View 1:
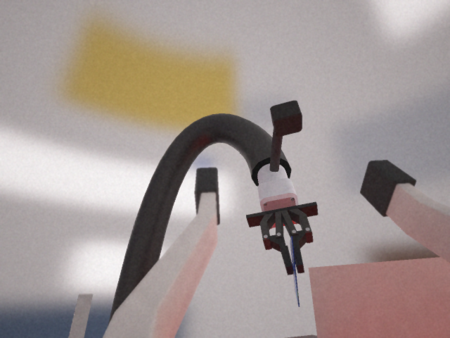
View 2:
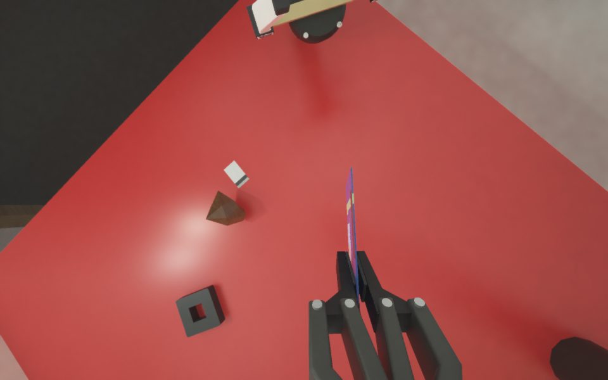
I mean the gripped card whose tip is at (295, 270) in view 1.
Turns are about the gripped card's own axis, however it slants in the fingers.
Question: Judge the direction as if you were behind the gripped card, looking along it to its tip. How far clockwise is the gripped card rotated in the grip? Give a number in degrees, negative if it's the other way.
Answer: -7.6
